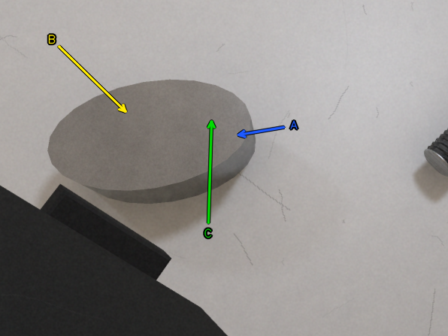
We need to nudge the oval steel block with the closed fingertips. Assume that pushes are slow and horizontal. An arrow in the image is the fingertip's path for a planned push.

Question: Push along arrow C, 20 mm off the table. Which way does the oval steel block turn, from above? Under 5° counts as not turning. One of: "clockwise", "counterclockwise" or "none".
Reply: counterclockwise
